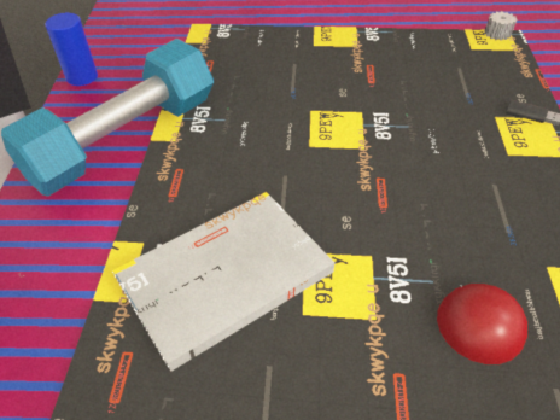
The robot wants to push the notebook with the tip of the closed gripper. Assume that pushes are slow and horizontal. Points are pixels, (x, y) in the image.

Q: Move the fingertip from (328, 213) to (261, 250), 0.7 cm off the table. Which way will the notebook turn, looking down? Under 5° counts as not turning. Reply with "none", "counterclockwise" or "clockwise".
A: none
